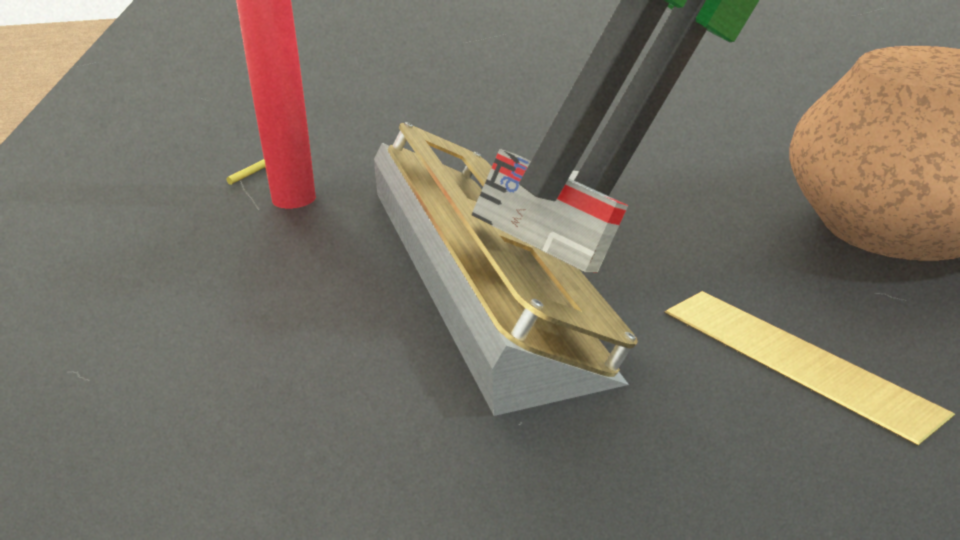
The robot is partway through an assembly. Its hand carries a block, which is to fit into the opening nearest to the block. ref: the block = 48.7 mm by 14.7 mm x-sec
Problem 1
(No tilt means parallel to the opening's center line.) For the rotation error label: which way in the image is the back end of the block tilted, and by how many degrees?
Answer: Left, 6°

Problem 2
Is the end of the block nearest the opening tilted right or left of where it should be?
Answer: right

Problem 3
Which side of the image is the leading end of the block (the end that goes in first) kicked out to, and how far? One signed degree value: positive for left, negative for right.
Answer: -6°

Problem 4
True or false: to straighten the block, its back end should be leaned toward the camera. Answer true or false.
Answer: true

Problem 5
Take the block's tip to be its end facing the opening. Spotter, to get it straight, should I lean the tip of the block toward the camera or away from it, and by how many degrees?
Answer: Away from the camera, 7°

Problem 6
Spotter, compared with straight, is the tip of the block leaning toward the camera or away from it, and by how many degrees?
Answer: Toward the camera, 7°

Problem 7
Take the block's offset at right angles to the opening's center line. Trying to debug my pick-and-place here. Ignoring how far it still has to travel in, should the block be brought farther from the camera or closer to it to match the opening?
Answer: Closer

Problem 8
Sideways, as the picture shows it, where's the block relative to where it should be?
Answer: Too far left

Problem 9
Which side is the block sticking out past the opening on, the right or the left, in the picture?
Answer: left

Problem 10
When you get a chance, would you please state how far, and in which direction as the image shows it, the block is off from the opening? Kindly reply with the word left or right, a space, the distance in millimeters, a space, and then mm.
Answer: left 6.6 mm
